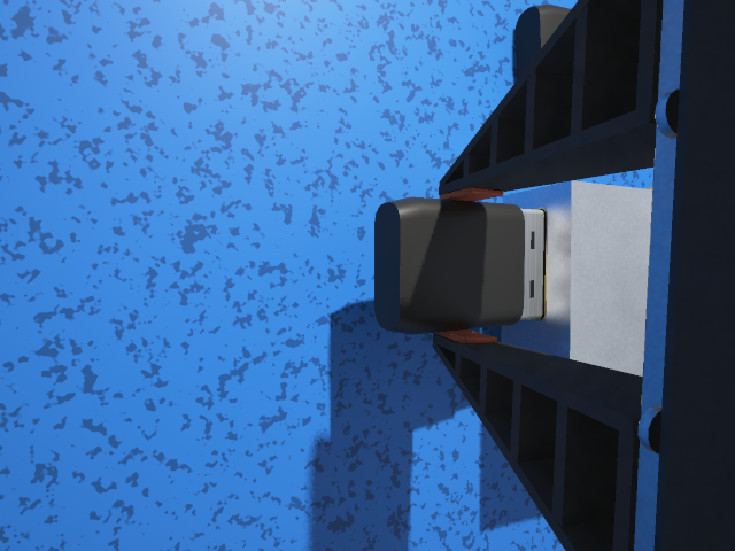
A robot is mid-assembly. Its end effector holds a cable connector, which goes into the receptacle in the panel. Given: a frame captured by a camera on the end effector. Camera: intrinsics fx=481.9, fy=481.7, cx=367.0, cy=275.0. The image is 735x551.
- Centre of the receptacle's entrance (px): [534, 264]
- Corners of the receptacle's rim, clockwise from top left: [524, 211], [545, 208], [544, 319], [523, 317]
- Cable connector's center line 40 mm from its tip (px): [415, 265]
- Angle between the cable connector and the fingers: 80°
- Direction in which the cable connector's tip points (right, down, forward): [0.87, -0.02, 0.49]
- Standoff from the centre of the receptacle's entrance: 1 mm
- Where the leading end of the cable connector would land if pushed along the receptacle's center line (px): [535, 264]
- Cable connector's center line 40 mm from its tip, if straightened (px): [406, 261]
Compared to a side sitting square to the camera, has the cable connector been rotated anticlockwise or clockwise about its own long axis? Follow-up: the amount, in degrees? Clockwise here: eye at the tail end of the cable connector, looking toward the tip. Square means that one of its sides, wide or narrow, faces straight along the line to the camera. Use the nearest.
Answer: Clockwise, 2°
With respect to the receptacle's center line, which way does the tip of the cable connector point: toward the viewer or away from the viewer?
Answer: Away
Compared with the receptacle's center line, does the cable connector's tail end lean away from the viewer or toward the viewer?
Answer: Toward
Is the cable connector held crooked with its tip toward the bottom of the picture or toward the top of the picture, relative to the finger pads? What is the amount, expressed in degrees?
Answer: Up, 2°
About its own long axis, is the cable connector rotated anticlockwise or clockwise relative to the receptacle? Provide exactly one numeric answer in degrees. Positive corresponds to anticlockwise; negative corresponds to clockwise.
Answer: -2
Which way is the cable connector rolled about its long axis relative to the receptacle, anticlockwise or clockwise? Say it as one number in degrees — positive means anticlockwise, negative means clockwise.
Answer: -2
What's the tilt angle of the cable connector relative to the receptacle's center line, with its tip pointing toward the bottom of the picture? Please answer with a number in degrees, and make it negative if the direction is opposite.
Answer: -1
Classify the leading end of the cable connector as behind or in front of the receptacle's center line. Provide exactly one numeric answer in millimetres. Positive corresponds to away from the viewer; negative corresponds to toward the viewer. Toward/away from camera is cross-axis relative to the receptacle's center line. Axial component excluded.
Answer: 0
